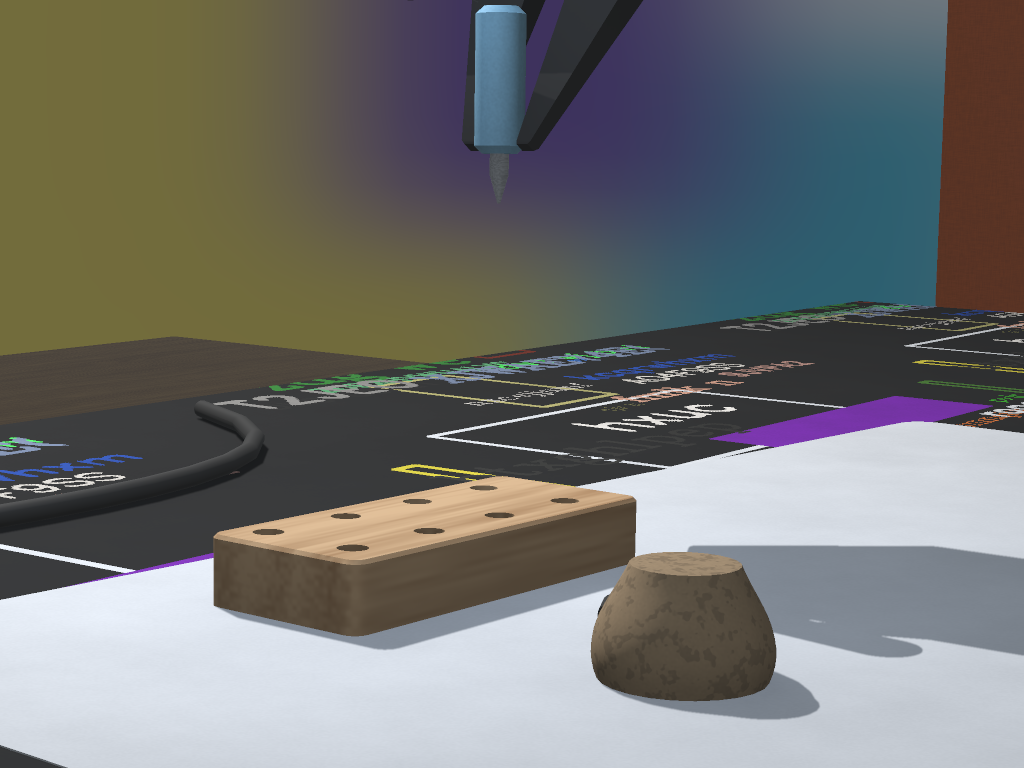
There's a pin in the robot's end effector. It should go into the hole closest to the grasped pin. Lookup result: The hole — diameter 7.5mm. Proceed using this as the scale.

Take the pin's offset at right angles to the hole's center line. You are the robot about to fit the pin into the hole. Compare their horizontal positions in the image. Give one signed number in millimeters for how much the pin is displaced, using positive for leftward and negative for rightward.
-3 mm
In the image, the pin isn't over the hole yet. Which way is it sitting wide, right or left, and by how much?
Right, 3 mm
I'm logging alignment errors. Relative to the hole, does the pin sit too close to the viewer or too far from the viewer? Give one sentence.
It sits too close to the viewer.
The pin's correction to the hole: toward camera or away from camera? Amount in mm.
Away from camera, 4 mm.
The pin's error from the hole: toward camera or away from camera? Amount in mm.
Toward camera, 4 mm.
